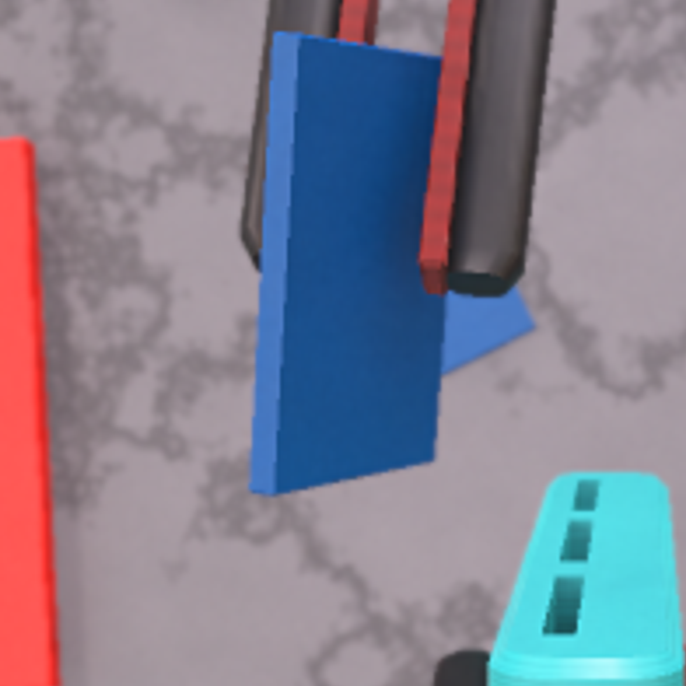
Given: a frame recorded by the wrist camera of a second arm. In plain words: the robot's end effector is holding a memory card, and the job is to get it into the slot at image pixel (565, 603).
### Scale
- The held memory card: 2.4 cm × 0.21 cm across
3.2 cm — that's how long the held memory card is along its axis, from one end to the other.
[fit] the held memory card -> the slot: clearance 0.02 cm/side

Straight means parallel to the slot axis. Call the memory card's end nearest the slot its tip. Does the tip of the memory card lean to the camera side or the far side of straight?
It leans to the far side, by 2°.
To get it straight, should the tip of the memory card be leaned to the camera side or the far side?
Lean it 2° to the camera side.
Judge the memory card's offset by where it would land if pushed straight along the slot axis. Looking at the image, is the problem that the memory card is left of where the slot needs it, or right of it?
It's left of it.
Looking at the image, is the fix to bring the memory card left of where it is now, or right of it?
The fix is to bring it right.
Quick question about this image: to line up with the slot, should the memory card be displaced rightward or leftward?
It should be displaced rightward.
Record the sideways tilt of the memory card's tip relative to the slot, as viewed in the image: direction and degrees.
Left, 5°
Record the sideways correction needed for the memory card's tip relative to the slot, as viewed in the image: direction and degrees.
Right, 5°
